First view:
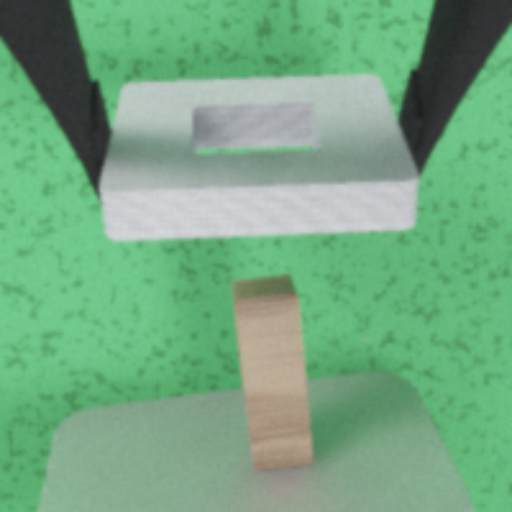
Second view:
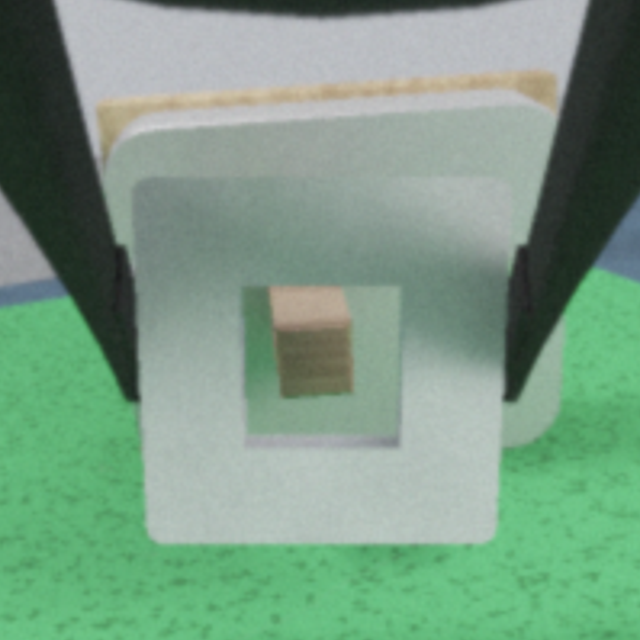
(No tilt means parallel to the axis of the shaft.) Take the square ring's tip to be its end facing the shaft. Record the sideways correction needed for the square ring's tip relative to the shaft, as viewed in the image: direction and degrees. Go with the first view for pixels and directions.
Right, 4°
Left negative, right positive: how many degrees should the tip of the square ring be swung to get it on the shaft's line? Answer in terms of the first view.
4°
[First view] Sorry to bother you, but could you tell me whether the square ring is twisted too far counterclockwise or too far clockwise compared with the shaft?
Clockwise
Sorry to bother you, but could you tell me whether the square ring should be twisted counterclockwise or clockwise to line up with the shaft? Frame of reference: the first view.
Counterclockwise
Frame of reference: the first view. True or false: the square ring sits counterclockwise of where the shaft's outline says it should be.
False.
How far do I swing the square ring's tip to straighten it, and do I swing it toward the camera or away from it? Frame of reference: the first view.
9°, toward the camera
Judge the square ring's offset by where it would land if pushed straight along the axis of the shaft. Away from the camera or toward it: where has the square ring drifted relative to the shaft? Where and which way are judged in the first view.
Toward it
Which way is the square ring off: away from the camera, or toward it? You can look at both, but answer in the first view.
toward
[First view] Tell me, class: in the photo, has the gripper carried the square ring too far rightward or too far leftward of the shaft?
It has carried it too far rightward.
